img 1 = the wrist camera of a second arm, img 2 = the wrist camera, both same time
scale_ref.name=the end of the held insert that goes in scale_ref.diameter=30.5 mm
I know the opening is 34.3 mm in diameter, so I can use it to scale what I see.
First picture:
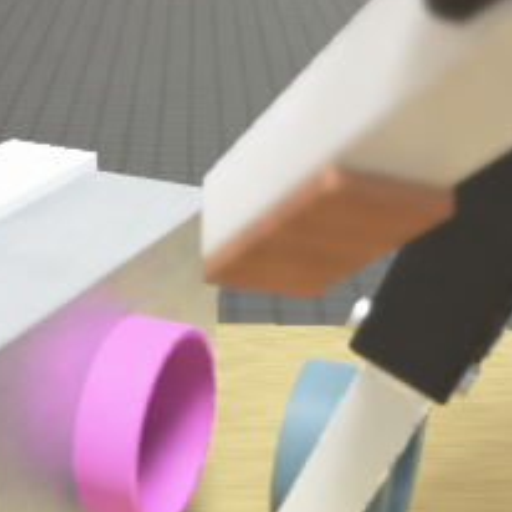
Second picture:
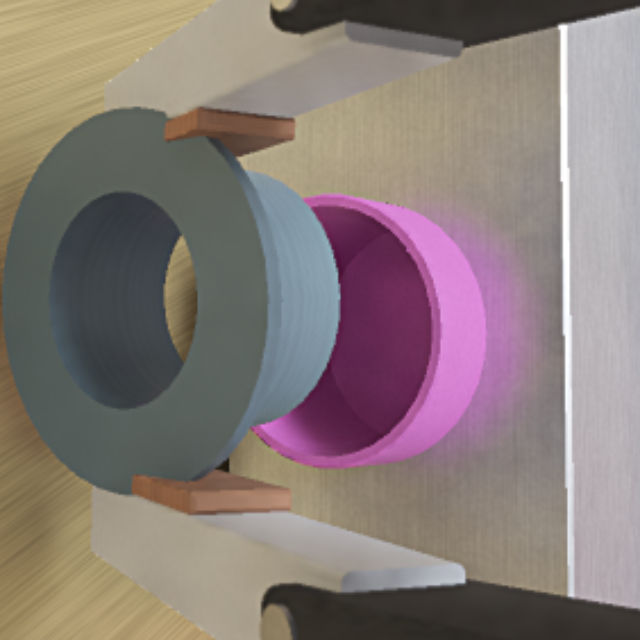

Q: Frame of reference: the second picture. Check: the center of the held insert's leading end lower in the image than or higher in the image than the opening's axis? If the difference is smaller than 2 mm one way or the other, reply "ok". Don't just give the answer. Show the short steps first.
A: Leading end at (233,297), opening at (319,329)
Gap along the axis ≈ 23.0 mm
Pushed straight in, it lands at (343,306)
Its miss has a component of 24.5 px toward the top of the picture
Scale that way ≈ 7.38 px/mm
Offset = 24.5 / 7.38 = 3.3 mm
Answer: higher

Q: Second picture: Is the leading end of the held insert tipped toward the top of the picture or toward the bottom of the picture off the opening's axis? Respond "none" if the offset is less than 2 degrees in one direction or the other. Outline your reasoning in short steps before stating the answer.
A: Leading end at (233,297)
10 mm back along its center line: (175,298)
If it were straight, that would be at (176,293)
The difference has a component of 5.5 px toward the bottom of the picture
At about 8.89 px/mm, that's 5.5 / 8.89 = 0.6 mm
Its tail end leans asin(0.6 / 10) = 3° that way, so its leading end points toward the top of the picture
Answer: up

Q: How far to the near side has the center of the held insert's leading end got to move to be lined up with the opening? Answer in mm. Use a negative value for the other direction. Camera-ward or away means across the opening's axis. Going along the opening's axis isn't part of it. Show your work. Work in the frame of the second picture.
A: The second picture: leading end at (233,297), opening at (319,329)
The first picture: leading end at (295,446), opening at (177,432)
Let g be the gap along the axis, d the offset away from the second picture's camera, and s the offset downward in the second picture
s ≈ -3.3 mm
In the second picture it looks 10.2 mm out along the axis: 0.58 g + 0.82 d + 0.02 s = 10.2
In the first picture it looks 20.1 mm out along the axis: 0.94 g + 0.14 d + 0.31 s = 20.1
Solving: g = 23.0 mm, d = -3.8 mm
Answer: -3.8
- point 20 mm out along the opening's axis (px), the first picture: (283,455)
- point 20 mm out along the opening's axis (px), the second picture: (224,324)
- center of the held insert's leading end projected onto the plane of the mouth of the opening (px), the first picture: (170,419)

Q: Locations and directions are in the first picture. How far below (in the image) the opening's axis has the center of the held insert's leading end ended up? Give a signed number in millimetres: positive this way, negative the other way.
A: -2.0

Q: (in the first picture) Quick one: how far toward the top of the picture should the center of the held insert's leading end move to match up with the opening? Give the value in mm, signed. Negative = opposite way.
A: -2.0
